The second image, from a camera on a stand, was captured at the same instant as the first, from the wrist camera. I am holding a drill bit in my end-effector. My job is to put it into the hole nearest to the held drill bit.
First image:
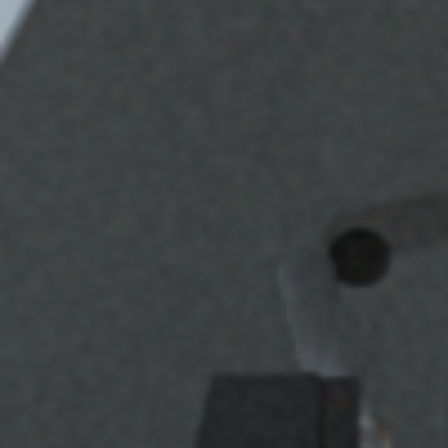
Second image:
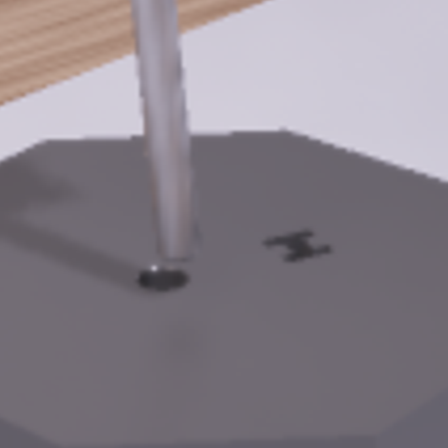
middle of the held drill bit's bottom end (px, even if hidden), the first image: (305, 271)
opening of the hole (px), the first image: (359, 259)
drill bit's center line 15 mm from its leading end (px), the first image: (329, 352)
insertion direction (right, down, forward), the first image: [-0.01, -0.50, 0.87]
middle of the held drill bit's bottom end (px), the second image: (179, 255)
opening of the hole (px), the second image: (163, 278)
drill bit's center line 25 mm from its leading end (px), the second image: (153, 9)
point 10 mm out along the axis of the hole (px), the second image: (160, 187)
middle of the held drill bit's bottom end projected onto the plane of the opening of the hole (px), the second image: (180, 296)
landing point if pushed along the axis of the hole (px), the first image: (306, 248)
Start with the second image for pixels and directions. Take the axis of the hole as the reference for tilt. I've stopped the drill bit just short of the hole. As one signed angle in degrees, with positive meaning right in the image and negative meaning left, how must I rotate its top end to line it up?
4°
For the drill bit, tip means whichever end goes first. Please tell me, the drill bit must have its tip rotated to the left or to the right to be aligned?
To the left.
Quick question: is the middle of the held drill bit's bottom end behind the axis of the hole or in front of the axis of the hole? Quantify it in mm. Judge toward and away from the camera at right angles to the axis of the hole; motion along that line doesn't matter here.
in front, 3.9 mm
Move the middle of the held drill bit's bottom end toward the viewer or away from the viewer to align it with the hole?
away
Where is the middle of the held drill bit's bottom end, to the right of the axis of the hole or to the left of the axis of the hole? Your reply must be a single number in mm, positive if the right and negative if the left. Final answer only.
1.7
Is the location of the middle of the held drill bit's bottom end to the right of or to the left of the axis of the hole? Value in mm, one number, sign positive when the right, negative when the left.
1.7
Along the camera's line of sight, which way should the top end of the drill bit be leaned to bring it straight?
Toward the camera
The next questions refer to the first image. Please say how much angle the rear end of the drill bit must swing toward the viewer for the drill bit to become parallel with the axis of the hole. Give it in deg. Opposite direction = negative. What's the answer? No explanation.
0
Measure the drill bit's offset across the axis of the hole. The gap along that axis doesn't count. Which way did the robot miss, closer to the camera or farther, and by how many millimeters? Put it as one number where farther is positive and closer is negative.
-0.8 mm
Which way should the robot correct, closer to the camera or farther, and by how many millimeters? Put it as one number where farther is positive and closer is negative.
+0.8 mm
